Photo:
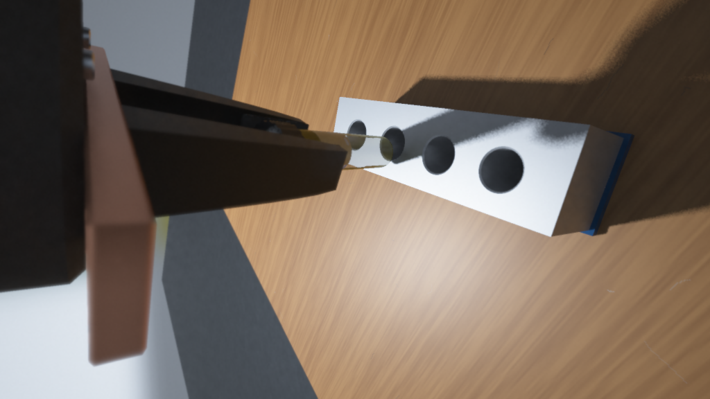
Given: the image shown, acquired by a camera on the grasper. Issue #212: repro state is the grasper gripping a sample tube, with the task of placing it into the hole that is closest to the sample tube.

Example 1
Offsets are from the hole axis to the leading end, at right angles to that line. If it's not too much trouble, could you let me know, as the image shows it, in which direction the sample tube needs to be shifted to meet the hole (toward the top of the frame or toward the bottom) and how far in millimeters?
Toward the top of the frame, 4.6 mm
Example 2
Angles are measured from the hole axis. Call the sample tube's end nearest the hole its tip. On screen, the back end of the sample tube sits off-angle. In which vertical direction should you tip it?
Up
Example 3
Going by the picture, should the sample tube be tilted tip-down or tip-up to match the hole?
tip-down
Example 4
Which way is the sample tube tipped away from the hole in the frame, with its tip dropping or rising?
rising
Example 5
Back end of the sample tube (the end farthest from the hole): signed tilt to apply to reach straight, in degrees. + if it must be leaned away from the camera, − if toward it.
17°
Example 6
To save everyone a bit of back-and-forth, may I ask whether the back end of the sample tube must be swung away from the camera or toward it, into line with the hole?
Away
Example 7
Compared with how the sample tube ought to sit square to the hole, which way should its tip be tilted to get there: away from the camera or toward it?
Toward it
